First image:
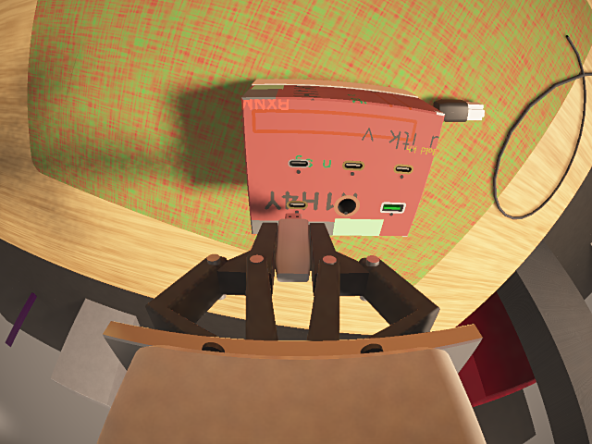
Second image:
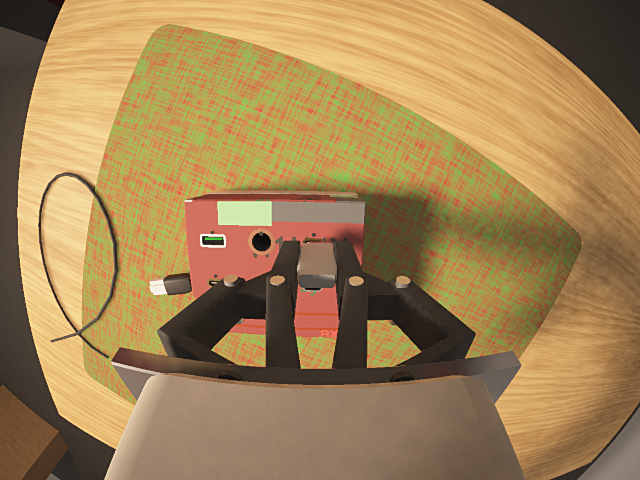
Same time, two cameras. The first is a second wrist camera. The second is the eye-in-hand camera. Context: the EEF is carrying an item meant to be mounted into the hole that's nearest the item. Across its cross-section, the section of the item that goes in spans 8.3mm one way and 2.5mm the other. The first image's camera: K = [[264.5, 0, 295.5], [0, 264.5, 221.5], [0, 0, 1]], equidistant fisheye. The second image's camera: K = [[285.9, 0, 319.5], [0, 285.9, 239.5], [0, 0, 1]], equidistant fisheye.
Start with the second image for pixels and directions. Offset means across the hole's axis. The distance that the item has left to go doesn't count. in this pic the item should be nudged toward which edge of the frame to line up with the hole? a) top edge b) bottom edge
b

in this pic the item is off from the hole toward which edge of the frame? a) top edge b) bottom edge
a

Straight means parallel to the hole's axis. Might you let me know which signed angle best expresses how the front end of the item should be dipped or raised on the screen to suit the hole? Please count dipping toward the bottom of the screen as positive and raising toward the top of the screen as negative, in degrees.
+3°

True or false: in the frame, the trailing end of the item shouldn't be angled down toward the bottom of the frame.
True

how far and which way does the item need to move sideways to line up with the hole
1.8 mm left

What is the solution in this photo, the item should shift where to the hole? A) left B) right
A

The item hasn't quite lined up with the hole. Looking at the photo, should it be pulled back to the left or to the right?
It should be pulled back to the left.
